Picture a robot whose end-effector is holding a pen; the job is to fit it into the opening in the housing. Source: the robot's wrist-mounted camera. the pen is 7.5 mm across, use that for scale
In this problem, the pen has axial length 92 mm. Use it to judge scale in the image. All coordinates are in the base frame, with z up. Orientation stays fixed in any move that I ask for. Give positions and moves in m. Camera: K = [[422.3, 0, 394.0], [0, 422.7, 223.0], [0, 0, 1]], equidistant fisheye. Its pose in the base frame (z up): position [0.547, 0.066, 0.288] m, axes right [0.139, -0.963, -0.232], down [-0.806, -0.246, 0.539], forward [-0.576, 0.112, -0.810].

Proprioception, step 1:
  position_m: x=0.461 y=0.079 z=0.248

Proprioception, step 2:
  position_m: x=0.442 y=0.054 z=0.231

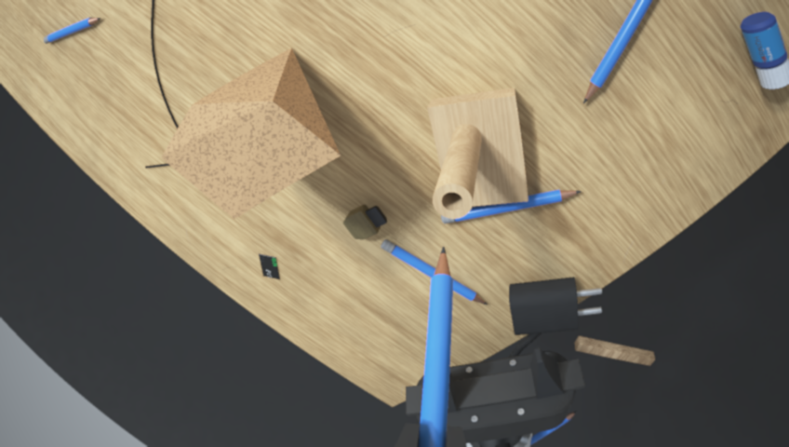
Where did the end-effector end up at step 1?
x=0.461 y=0.079 z=0.248
